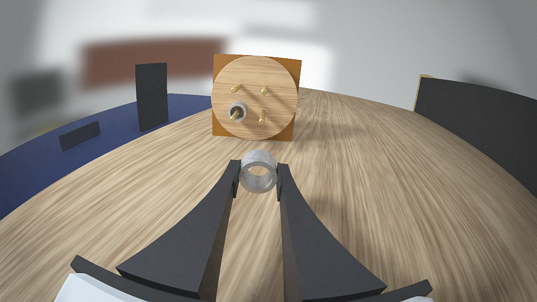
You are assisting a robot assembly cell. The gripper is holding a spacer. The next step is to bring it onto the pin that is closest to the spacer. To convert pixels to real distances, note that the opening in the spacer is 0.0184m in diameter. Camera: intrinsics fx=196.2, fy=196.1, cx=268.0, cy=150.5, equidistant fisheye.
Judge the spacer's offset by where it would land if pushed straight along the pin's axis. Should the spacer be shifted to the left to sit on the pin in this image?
Yes

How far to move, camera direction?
6 mm toward the camera.
